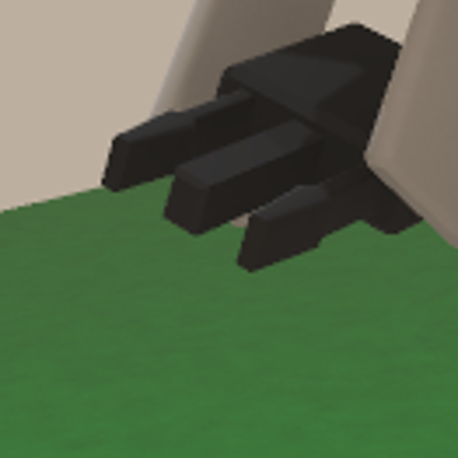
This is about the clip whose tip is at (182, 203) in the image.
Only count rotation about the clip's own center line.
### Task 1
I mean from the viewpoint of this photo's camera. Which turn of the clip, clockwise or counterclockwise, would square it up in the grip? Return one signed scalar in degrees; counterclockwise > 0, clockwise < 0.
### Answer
+23.5

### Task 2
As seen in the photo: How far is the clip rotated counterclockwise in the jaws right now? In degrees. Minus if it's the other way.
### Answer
-23.5

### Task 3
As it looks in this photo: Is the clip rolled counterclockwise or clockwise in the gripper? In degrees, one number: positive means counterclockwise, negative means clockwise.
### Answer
-23.5

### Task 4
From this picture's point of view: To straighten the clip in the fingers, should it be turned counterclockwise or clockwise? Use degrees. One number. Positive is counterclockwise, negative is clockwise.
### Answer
+23.5
